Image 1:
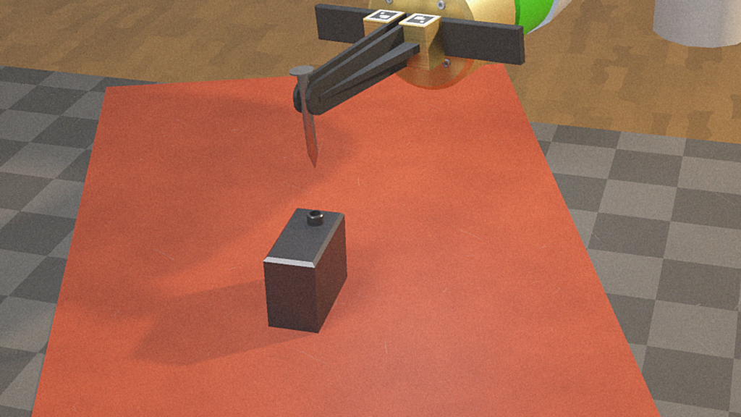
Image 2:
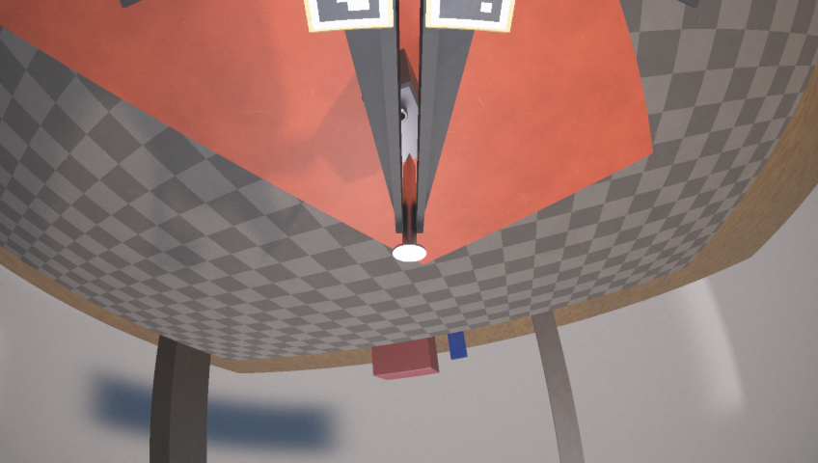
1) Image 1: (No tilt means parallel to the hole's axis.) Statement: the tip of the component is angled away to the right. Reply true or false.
true
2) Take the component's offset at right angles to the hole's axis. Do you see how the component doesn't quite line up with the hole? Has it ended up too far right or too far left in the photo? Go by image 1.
It's ended up too far right.
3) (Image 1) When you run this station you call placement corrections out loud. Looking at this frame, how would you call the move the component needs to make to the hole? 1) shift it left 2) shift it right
1
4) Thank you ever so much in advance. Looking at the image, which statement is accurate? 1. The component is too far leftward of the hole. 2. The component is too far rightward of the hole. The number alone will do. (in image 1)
2
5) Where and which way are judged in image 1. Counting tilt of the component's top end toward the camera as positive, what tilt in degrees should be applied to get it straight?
3°
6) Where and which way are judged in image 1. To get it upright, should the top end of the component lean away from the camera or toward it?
toward
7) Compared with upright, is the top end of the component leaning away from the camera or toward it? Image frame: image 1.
away
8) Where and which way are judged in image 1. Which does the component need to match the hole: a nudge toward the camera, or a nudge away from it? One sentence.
It needs a nudge away from the camera.
